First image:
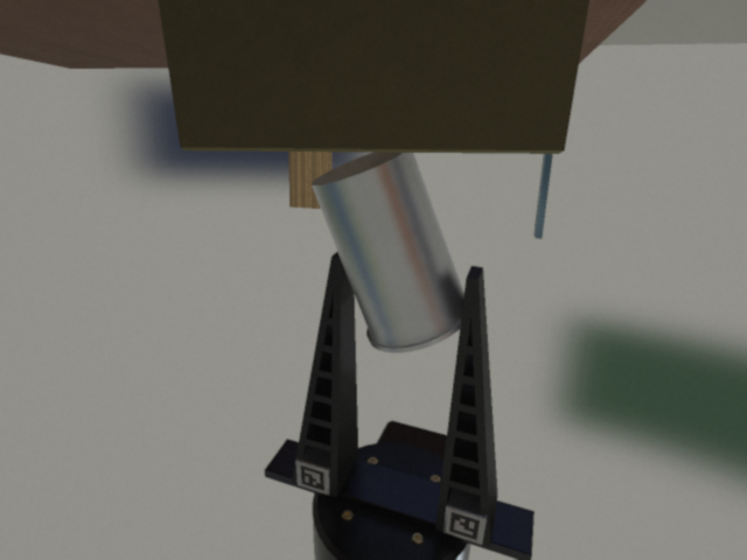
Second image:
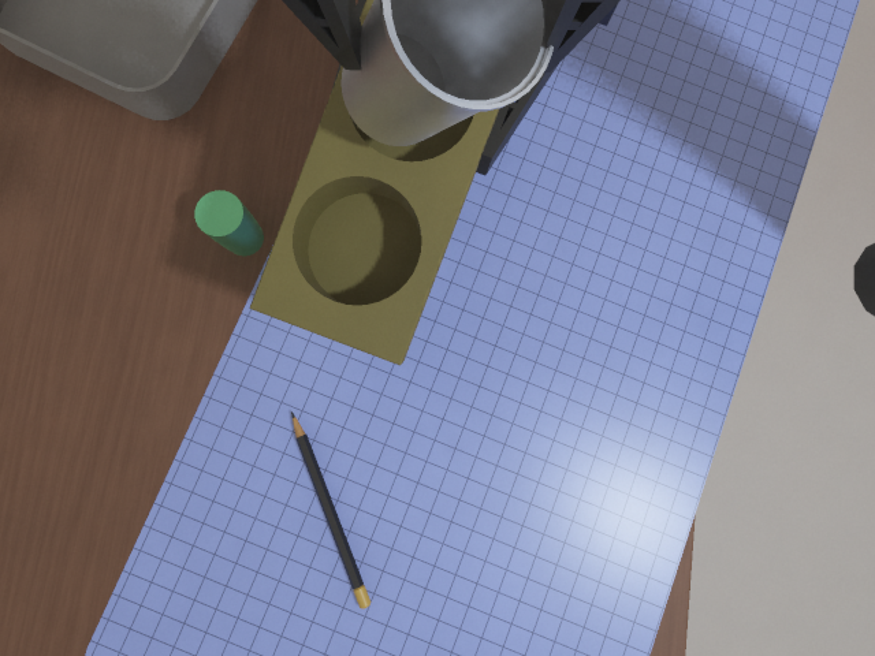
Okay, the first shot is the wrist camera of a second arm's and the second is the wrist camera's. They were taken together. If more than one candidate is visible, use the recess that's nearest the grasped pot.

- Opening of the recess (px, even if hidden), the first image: (368, 114)
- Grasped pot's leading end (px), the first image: (360, 164)
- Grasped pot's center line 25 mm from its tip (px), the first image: (384, 228)
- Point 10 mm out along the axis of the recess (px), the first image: (368, 145)
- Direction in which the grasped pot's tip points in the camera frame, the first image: [-0.35, -0.86, -0.36]
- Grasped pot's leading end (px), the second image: (395, 89)
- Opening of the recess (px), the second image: (411, 97)
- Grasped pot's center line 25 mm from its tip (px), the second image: (418, 66)
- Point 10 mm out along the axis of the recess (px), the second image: (410, 85)
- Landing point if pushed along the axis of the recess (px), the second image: (398, 109)
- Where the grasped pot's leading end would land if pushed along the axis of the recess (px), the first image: (360, 112)

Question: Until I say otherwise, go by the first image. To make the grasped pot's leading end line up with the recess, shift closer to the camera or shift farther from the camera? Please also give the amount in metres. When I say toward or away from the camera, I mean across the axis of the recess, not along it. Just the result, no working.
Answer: 0.0061 m closer

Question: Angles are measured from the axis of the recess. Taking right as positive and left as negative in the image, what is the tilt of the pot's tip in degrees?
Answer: -21°

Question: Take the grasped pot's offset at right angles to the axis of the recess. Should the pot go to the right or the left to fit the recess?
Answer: It should go to the right.

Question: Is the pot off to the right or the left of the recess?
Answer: It's off to the left.
